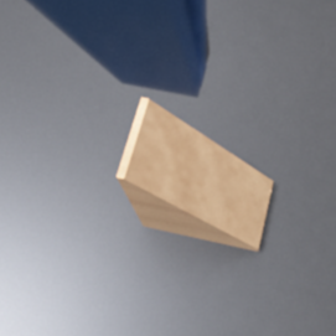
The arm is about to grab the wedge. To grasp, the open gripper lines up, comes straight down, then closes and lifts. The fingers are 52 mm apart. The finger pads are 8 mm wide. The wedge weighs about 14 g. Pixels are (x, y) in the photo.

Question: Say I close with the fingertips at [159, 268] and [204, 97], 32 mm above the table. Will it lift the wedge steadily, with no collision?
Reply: Yes.
